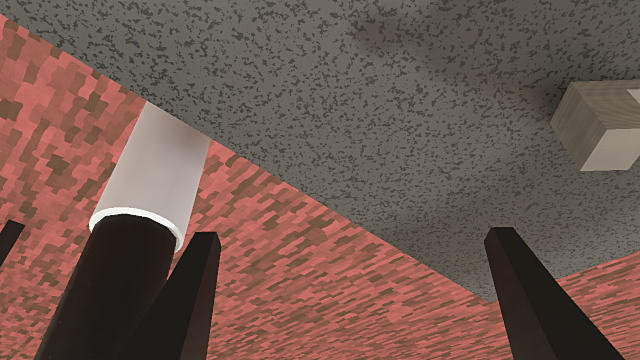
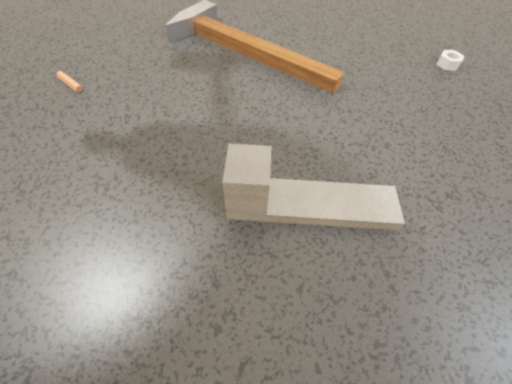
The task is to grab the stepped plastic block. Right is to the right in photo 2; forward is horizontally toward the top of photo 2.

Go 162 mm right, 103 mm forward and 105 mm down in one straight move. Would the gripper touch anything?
No.
